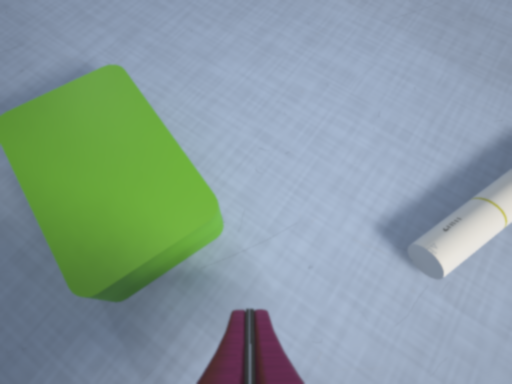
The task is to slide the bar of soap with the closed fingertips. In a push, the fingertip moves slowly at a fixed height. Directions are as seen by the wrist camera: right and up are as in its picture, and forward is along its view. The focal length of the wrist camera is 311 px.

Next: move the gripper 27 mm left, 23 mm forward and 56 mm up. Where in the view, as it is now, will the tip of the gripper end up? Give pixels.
(183, 152)

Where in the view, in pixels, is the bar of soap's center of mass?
(114, 176)

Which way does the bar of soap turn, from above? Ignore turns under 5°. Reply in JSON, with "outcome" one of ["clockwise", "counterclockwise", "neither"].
{"outcome": "counterclockwise"}

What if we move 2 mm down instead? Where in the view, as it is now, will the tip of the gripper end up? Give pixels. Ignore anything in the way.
(249, 319)

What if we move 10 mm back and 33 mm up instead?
(249, 214)

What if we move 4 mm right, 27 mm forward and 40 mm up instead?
(260, 191)
